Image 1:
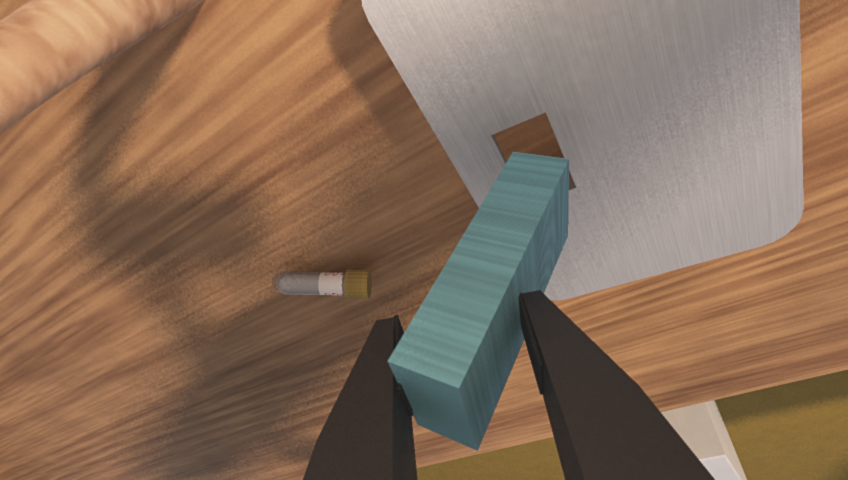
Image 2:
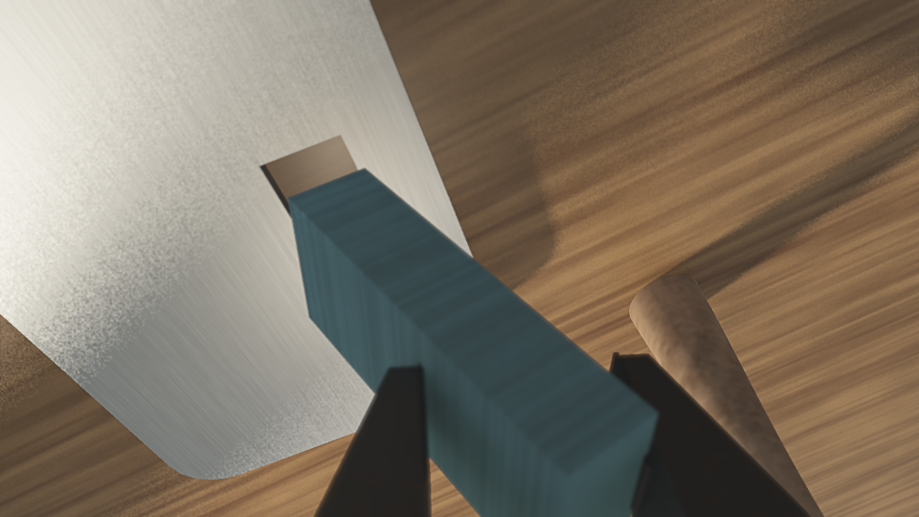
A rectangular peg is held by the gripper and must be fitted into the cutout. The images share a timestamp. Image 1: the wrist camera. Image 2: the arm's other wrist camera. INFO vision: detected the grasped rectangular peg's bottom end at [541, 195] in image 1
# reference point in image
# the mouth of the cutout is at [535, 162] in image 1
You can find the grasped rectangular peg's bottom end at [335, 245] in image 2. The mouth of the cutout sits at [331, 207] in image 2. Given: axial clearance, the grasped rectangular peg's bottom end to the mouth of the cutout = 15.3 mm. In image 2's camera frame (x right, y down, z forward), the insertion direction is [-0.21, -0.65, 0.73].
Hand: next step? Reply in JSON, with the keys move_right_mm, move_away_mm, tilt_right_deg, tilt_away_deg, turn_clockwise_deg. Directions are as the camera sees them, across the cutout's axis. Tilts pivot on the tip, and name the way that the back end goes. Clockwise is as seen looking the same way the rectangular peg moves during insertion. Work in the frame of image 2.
{"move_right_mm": 0.2, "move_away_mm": 1.8, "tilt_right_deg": -25, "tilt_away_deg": 1, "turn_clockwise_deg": -18}
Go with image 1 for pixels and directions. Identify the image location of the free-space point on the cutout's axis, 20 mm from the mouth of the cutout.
[542, 201]
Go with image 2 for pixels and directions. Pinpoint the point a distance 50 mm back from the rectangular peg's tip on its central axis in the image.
[491, 400]
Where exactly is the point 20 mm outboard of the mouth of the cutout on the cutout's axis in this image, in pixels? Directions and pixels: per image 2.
[339, 267]
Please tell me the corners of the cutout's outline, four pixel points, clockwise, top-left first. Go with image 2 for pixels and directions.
[259, 166], [340, 134], [394, 243], [322, 270]
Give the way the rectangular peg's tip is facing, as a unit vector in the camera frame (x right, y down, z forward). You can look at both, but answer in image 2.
[-0.60, -0.51, 0.61]
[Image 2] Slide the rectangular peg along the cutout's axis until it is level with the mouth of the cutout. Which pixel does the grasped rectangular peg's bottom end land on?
[329, 200]
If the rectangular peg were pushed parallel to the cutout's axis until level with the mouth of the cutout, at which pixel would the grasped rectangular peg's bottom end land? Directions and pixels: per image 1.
[536, 166]
